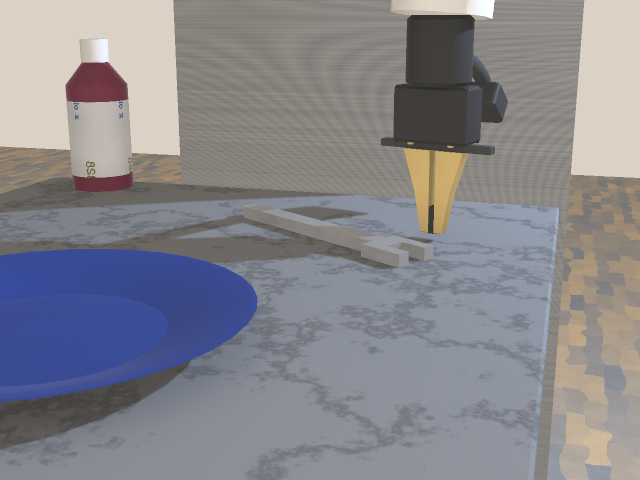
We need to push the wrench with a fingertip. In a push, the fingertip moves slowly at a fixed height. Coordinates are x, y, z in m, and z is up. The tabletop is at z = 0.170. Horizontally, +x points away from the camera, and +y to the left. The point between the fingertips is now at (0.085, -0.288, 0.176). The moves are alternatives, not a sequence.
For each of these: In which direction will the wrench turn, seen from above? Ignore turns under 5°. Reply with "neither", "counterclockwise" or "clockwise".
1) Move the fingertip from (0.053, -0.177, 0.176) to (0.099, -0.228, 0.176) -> counterclockwise
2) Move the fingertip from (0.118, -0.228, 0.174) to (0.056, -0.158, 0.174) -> counterclockwise
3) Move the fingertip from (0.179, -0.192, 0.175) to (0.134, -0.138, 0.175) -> counterclockwise
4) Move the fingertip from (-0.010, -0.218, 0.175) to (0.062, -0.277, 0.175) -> counterclockwise
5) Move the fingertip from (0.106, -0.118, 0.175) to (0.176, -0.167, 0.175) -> clockwise
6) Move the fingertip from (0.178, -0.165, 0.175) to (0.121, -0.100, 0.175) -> counterclockwise
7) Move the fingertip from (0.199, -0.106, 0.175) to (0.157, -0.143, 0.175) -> neither
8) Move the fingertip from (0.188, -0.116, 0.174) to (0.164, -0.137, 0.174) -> neither
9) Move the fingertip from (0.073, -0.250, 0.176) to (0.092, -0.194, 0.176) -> neither
